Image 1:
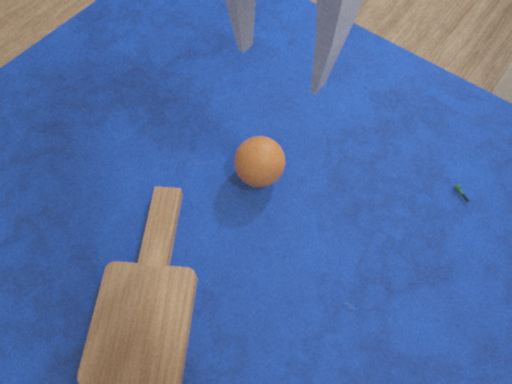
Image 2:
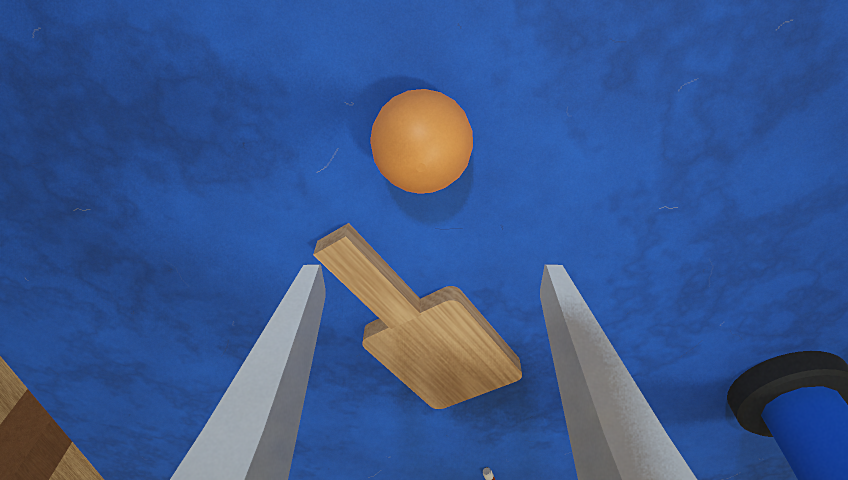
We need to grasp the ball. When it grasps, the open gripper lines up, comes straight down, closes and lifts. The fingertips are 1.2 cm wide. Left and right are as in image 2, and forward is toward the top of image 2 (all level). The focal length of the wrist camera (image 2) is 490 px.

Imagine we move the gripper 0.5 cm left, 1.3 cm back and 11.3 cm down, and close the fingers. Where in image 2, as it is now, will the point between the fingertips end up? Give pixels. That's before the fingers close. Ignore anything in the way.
[422, 139]

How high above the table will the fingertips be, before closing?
3.1 cm

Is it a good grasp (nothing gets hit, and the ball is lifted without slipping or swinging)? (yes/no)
yes

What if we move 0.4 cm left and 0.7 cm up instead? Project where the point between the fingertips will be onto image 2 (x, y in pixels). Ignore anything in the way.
[419, 294]

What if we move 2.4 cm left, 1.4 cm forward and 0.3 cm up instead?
[342, 246]

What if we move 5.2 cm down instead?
[432, 182]

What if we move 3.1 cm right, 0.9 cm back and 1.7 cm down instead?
[528, 263]

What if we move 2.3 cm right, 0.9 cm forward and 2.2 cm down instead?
[507, 208]

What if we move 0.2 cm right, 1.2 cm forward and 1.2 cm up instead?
[442, 274]

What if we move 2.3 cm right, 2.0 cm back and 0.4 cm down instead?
[503, 317]

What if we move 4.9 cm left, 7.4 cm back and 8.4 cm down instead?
[335, 272]
